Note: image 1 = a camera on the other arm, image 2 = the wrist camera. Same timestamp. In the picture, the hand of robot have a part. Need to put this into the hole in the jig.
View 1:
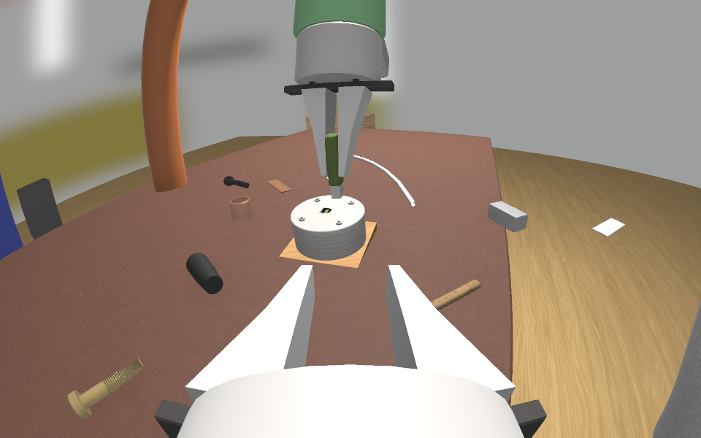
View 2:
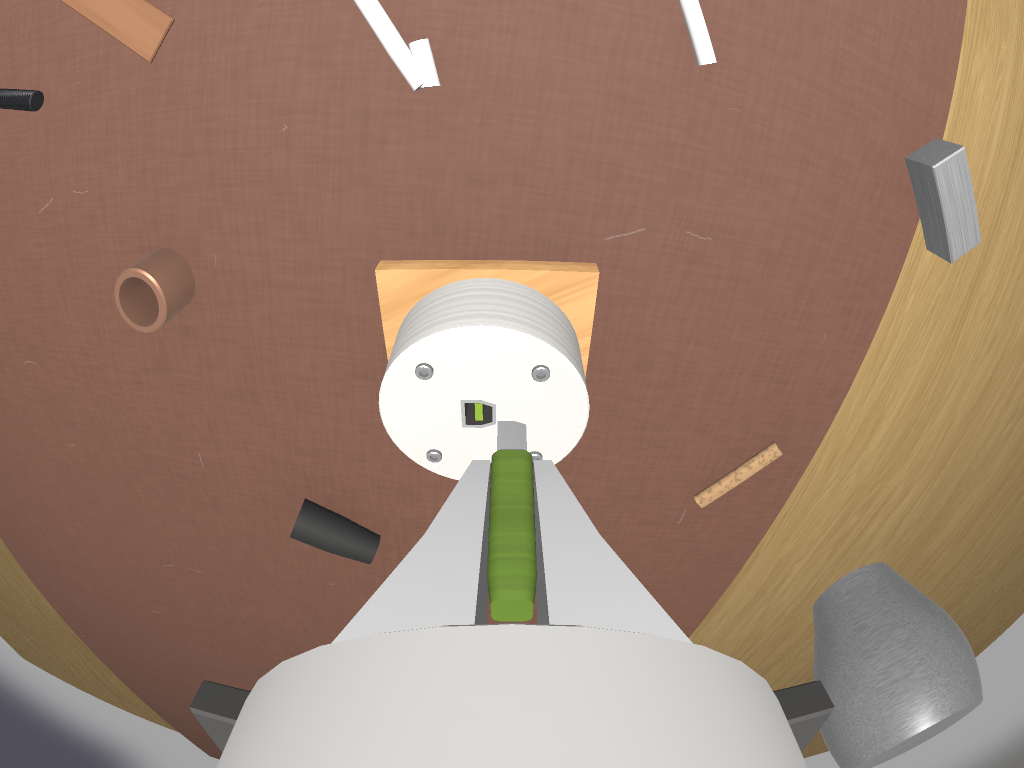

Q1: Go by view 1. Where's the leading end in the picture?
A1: (337, 196)

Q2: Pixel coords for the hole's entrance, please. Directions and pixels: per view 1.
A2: (326, 210)

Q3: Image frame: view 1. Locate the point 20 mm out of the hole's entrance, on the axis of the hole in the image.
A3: (323, 188)

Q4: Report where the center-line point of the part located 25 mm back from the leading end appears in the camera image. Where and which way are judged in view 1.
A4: (334, 167)

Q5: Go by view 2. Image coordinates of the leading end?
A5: (512, 431)

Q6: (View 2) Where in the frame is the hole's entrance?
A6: (478, 414)

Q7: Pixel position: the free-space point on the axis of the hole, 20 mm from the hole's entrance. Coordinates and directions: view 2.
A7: (474, 467)

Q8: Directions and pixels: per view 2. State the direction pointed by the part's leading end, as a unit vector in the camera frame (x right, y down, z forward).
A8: [0.00, -0.63, 0.78]

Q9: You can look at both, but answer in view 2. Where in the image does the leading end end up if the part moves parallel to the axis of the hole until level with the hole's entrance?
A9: (512, 403)

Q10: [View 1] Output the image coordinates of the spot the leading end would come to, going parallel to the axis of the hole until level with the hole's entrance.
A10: (338, 209)

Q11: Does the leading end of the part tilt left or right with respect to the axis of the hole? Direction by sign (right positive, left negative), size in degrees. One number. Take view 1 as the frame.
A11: 0

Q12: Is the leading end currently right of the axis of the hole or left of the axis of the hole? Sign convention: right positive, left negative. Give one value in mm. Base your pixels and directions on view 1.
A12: +10.3

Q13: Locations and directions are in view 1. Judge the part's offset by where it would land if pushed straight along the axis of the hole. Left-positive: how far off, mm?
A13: -10.3 mm
